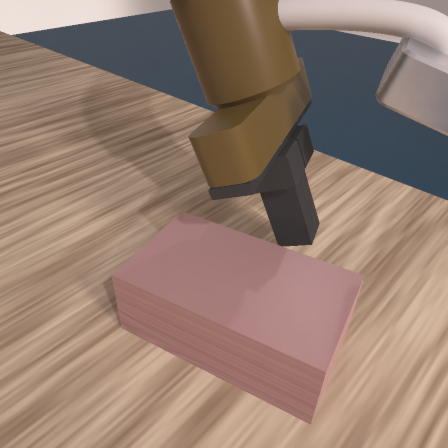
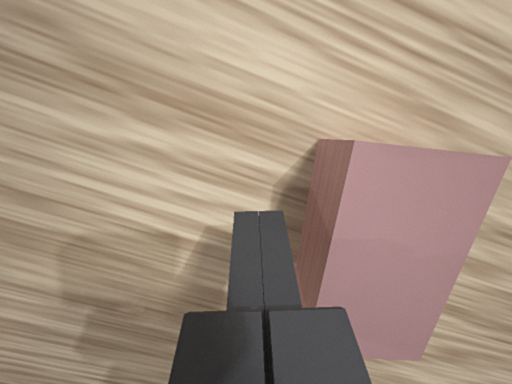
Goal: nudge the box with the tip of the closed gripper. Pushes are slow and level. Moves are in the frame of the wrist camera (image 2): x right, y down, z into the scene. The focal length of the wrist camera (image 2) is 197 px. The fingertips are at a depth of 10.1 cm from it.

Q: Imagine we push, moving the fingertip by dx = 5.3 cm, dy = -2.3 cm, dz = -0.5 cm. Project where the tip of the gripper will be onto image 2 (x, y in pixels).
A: (368, 179)

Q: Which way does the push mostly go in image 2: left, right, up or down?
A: right

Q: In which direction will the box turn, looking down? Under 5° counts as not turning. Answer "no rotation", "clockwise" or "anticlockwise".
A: clockwise

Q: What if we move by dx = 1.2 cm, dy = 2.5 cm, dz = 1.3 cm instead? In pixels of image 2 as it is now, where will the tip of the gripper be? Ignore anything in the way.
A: (279, 265)

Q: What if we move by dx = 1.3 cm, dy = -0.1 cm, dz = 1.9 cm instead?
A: (279, 218)
